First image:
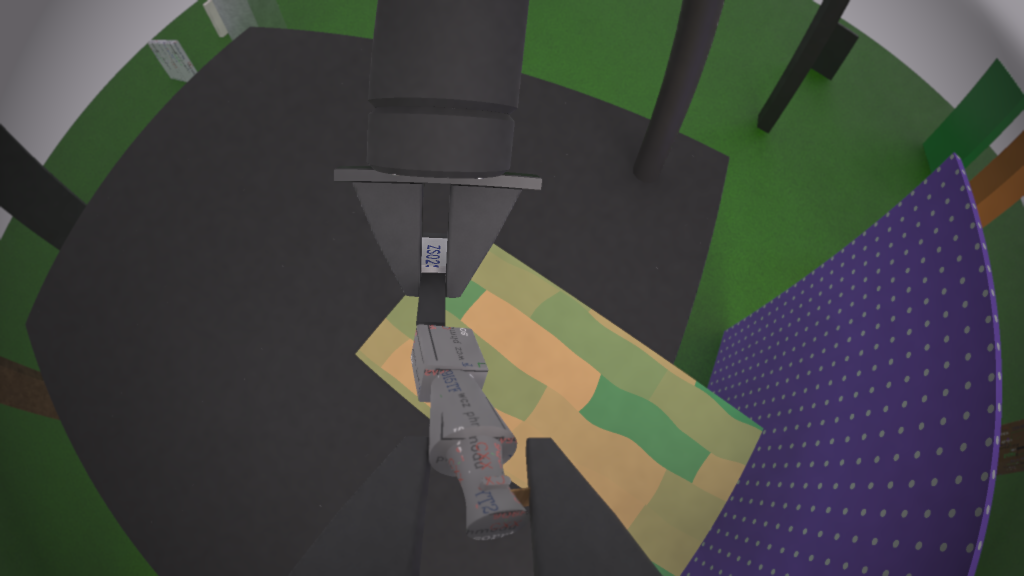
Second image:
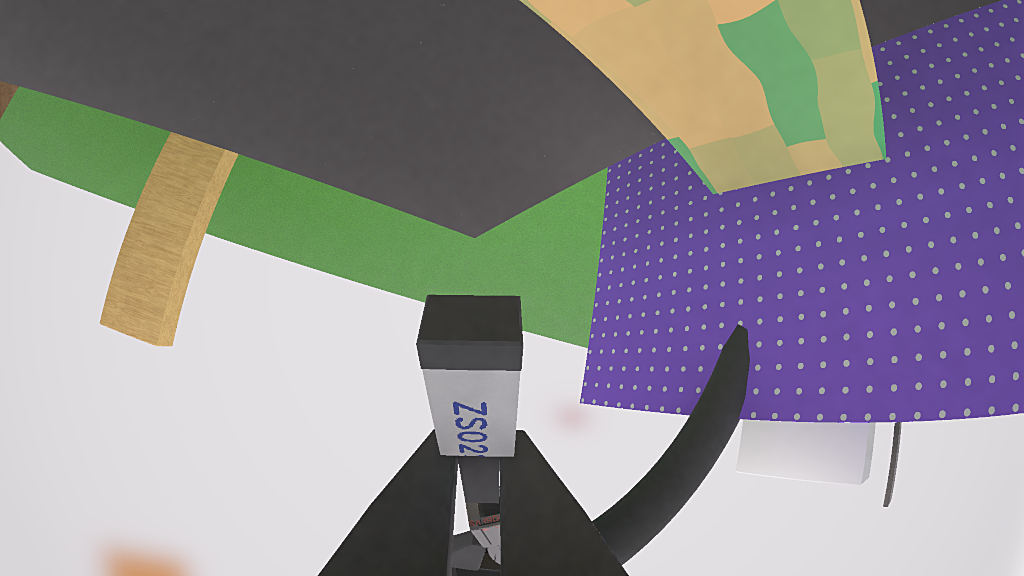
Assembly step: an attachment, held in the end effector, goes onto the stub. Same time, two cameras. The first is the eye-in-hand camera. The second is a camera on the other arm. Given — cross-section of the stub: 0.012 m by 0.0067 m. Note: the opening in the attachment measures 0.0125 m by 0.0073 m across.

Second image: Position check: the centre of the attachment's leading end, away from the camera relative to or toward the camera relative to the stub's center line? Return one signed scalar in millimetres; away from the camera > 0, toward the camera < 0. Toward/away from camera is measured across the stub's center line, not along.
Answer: -0.7
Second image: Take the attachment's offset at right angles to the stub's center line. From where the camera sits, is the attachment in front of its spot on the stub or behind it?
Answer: in front
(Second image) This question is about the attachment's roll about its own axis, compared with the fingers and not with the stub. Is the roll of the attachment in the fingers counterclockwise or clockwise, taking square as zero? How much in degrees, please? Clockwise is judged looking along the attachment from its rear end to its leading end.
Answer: clockwise, 16°
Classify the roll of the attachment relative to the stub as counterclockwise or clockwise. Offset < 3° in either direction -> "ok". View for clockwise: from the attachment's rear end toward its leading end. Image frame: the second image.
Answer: clockwise
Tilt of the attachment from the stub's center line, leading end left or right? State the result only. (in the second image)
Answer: left
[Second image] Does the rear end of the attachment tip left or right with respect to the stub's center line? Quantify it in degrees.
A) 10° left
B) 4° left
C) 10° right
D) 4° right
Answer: C
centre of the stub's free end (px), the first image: (430, 328)
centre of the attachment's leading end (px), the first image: (441, 343)
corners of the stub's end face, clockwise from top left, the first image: (416, 321), (445, 322), (445, 335), (416, 335)
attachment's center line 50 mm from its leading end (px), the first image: (470, 443)
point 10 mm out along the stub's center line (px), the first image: (430, 343)
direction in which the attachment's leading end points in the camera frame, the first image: [-0.31, -0.48, 0.82]
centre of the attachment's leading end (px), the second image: (494, 506)
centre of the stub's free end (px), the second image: (482, 494)
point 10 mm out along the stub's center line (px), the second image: (483, 504)
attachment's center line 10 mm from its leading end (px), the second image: (498, 515)
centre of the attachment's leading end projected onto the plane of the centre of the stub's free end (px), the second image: (494, 496)
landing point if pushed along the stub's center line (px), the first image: (441, 328)
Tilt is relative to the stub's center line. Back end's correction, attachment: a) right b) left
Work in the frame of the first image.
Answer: b
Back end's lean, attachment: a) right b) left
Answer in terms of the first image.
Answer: a
